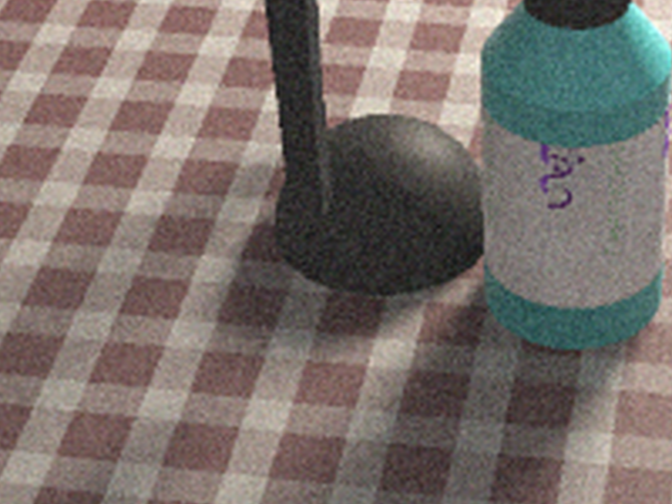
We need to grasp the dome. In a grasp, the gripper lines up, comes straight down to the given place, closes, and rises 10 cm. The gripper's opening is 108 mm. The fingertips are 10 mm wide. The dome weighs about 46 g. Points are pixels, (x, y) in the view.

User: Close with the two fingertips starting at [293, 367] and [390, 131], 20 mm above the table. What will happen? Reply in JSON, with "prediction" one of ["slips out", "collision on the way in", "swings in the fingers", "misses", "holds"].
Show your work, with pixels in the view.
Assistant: Way in: a finger hits the dome at [387, 113].
Answer: {"prediction": "collision on the way in"}
